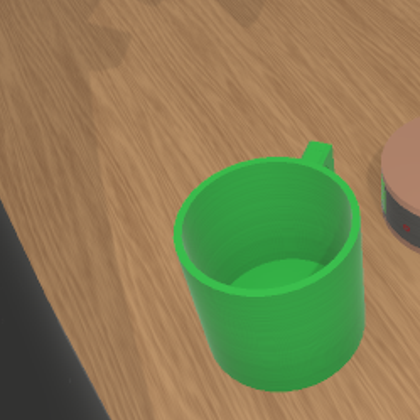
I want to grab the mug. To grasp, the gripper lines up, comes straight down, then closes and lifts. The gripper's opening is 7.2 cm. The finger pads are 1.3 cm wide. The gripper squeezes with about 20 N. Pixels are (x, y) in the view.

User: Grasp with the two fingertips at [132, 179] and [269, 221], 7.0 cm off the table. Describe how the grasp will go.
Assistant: It's held firmly, and lifts cleanly.
